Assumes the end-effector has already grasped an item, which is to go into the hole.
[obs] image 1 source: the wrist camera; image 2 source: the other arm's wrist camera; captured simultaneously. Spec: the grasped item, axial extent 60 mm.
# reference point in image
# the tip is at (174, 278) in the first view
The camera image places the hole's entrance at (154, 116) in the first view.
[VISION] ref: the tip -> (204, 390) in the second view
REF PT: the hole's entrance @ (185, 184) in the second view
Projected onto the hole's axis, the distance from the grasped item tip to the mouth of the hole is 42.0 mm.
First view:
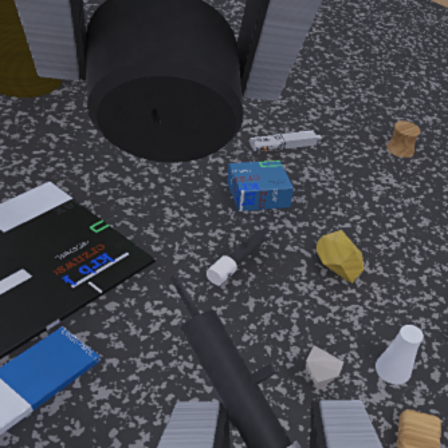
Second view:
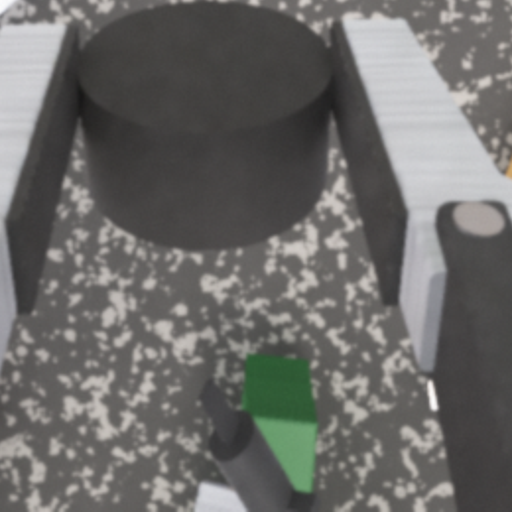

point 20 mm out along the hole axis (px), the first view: (158, 192)
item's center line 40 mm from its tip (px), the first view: (264, 435)
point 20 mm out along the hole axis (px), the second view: (188, 284)
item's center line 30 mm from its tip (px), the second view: (274, 504)
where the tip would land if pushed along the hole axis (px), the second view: (201, 192)
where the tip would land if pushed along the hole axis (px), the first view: (165, 112)

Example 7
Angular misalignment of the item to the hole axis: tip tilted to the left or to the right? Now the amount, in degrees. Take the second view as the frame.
left, 24 deg

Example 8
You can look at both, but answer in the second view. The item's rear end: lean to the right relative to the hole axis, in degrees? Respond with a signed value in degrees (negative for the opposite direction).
24

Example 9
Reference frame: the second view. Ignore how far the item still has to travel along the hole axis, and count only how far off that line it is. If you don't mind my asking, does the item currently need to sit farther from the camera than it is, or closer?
farther

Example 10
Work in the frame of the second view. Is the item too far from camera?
No

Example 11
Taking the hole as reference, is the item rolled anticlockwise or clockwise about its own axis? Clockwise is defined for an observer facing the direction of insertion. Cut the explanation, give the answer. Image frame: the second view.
anticlockwise

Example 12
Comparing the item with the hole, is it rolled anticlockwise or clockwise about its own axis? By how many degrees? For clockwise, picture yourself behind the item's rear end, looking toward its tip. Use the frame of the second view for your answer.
anticlockwise, 12 deg

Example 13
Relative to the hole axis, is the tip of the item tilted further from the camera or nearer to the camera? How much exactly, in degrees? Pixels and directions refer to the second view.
further, 5 deg

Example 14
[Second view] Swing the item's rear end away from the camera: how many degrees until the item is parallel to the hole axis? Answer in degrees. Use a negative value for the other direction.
5

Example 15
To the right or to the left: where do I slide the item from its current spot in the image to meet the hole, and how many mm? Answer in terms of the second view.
To the left, 2 mm

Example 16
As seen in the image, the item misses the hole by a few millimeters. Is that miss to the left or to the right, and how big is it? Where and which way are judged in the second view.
To the right, 2 mm
